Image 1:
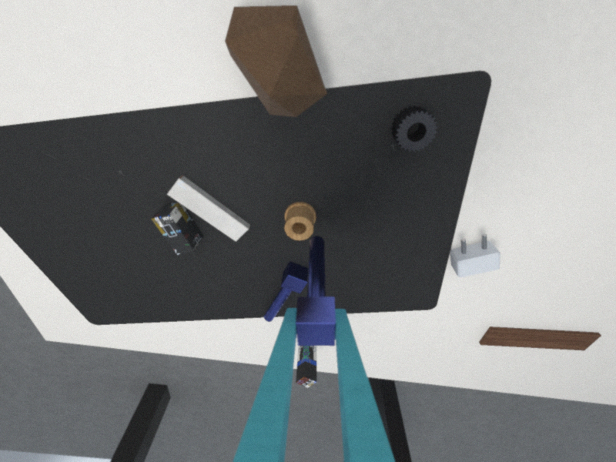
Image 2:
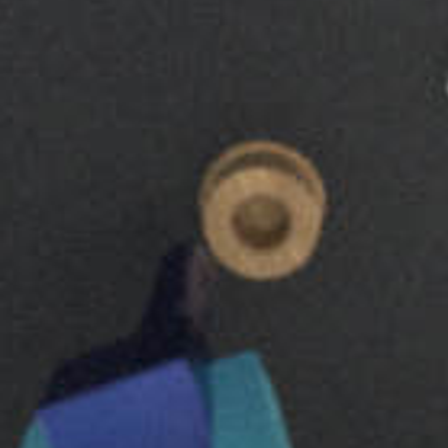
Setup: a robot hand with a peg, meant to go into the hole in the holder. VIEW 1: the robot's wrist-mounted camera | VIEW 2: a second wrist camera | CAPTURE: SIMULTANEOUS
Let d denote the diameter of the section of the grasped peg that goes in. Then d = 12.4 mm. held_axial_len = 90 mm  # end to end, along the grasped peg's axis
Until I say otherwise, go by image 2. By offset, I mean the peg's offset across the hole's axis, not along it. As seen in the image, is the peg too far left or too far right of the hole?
Too far left

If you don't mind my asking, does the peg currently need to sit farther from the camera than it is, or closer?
closer

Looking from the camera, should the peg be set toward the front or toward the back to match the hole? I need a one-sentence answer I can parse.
It should be set toward the front.

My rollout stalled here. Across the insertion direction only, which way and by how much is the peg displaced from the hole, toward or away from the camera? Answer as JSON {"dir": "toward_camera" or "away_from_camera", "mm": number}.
{"dir": "away_from_camera", "mm": 8.0}
